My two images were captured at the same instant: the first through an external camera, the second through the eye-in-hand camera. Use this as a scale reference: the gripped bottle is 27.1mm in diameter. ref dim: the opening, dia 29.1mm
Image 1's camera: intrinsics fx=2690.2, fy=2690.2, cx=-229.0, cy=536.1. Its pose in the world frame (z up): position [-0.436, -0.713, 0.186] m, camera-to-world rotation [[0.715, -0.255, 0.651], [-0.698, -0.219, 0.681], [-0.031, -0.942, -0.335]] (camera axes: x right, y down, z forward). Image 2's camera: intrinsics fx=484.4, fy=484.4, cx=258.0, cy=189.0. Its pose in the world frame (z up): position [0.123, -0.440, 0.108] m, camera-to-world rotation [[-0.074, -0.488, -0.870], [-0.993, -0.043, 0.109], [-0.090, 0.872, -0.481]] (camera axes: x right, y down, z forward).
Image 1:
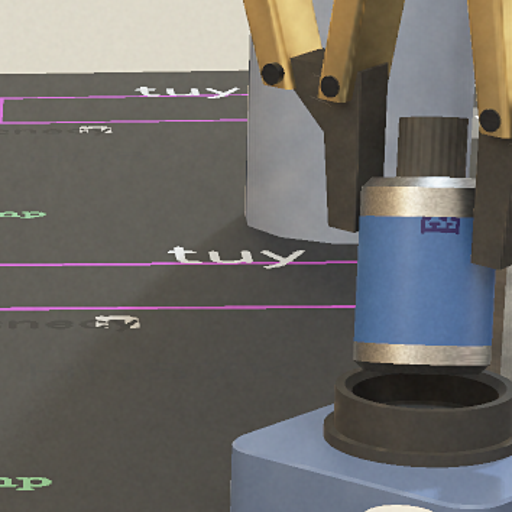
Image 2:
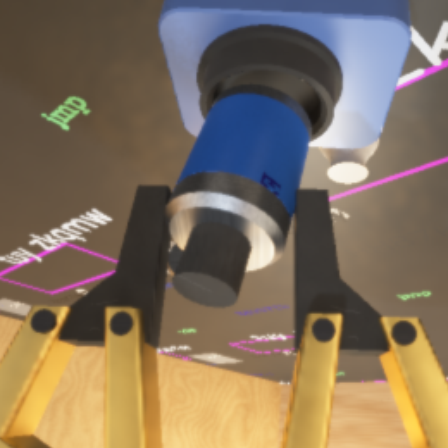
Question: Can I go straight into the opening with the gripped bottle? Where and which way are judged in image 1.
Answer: No. Tilt the gripped bottle's rear end 13.6 degrees toward the viewer, pivoting on its leading end. Move the gripped bottle 1.0 mm to the right. Then push it straight in.
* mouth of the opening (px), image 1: (425, 385)
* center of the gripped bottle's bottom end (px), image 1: (420, 371)
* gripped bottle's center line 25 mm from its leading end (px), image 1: (427, 247)
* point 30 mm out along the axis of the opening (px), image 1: (432, 240)
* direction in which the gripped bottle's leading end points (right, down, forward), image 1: [-0.02, 0.99, 0.11]
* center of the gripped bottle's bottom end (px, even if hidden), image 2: (261, 121)
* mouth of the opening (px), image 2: (266, 112)
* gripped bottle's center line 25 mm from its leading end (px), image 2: (237, 192)
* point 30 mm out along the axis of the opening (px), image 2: (255, 213)
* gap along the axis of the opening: 2.9 mm
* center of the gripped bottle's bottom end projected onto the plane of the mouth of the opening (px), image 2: (262, 113)
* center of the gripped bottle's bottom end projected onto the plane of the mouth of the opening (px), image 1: (420, 385)
